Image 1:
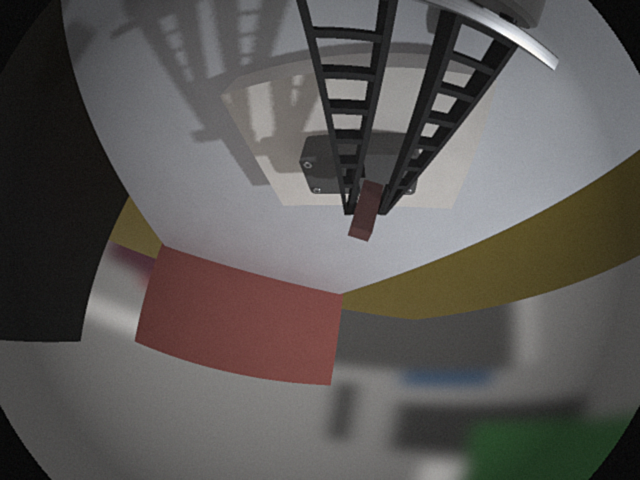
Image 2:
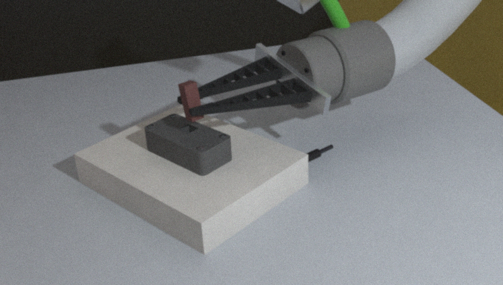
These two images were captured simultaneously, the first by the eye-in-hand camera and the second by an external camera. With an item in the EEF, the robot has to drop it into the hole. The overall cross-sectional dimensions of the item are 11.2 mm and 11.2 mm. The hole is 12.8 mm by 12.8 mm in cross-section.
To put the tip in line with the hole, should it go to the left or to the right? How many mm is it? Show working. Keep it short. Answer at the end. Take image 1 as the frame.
Tip at (372, 187), hole at (354, 171)
Gap along the axis ≈ 13.1 mm
Pushed straight in, it lands at (372, 171)
Its miss has a component of 17.7 px to the right
Scale that way ≈ 1.64 px/mm
Offset = 17.7 / 1.64 = 10.8 mm
=> 10.8 mm left
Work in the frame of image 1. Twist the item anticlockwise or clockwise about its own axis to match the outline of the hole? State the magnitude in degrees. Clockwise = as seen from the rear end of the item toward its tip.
13° anticlockwise
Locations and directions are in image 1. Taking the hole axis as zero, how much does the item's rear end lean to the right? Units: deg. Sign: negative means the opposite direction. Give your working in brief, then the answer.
Tip at (372, 187)
30 mm back along its center line: (359, 233)
If it were straight, that would be at (370, 234)
The difference has a component of 10.9 px to the left
At about 1.98 px/mm, that's 10.9 / 1.98 = 5.5 mm
Its rear end leans asin(5.5 / 30) = 11° that way, so its tip points to the right
=> -11
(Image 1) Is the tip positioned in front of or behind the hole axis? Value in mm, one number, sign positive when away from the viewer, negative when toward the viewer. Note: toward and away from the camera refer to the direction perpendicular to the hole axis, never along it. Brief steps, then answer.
Image 1: tip at (372, 187), hole at (354, 171)
Image 2: tip at (195, 118), hole at (188, 128)
Let g be the gap along the axis, d the offset away from image 1's camera, and s the offset to the right in image 1
s ≈ 10.8 mm
In image 1 it looks 8.7 mm out along the axis: 0.72 g + 0.69 d - 0.04 s = 8.7
In image 2 it looks 7.7 mm out along the axis: 0.89 g - 0.26 d - 0.38 s = 7.7
Solving: g = 13.1 mm, d = -0.5 mm
=> -0.5
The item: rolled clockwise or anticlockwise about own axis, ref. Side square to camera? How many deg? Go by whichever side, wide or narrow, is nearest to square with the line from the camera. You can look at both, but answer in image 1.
3° clockwise
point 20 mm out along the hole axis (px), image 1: (352, 196)
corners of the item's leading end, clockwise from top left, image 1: (364, 179), (383, 185), (379, 196), (361, 190)
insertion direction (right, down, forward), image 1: [0.14, -0.89, 0.42]
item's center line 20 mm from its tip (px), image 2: (189, 95)
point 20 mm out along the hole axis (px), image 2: (185, 107)
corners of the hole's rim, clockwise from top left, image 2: (177, 129), (188, 123), (198, 128), (187, 133)
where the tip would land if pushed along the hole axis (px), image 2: (196, 132)
